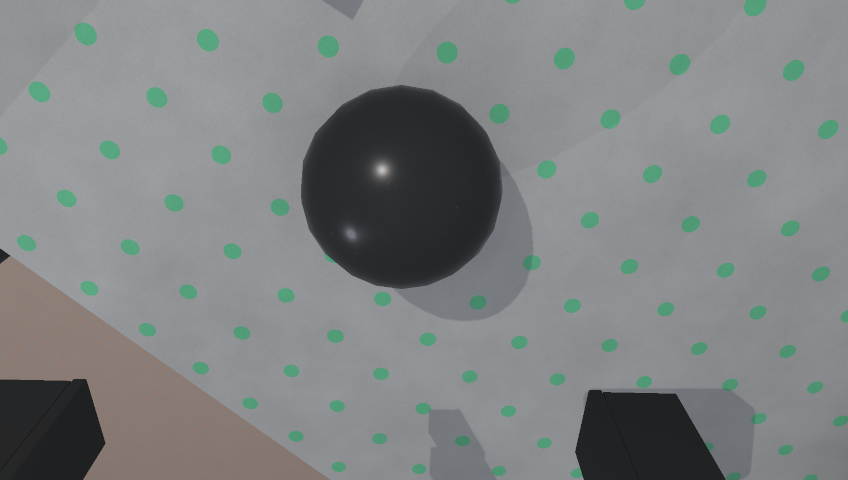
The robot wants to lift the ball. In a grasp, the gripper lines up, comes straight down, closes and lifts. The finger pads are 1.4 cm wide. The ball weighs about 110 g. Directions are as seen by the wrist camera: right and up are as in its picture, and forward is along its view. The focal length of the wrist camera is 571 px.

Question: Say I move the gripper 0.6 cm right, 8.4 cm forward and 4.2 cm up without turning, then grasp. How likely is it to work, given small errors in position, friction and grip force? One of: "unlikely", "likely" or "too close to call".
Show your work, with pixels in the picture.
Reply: Open fingertips: (269, 196) and (525, 203)
Their height above the table: 6.2 cm
Way in: clear.
The fingers overlap it by 0.9 cm from their tips.
They meet a corner or a slope.
That's too steep for friction to hold.
Answer: unlikely

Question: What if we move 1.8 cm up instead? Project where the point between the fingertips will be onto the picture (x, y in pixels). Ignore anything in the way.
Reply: (342, 310)

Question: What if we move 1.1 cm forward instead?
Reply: (350, 397)

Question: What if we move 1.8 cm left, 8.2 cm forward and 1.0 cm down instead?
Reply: (322, 367)

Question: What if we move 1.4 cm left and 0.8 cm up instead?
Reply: (260, 367)

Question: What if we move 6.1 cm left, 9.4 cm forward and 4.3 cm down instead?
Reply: (199, 458)

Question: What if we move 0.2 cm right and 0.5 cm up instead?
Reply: (352, 384)

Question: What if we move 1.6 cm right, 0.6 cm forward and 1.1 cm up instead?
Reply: (436, 345)
